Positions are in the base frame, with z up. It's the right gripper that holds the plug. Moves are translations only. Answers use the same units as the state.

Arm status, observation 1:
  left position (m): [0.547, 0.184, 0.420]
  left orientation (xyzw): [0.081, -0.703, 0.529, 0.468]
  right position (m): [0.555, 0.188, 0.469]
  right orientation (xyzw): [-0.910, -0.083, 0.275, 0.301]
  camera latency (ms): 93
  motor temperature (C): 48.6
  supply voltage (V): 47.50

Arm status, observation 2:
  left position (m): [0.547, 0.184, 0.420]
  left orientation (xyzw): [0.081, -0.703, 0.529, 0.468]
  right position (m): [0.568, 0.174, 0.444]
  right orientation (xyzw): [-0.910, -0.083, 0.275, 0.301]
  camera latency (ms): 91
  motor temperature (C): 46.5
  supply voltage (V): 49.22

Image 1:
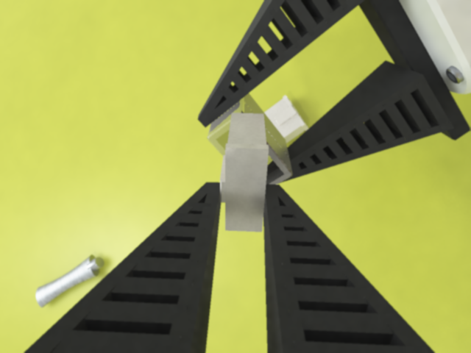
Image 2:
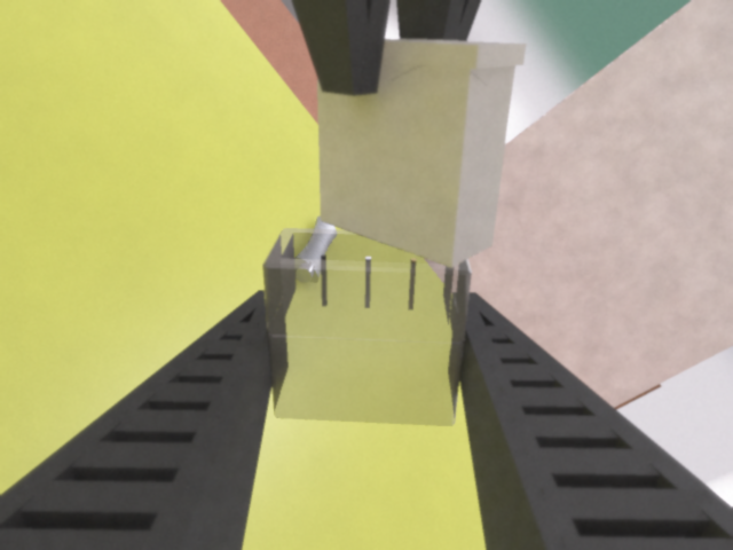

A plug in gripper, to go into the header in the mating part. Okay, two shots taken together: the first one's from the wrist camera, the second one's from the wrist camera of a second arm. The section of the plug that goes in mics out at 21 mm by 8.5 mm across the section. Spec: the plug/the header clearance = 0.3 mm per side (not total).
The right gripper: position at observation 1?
[0.555, 0.188, 0.469]
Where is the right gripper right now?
[0.568, 0.174, 0.444]
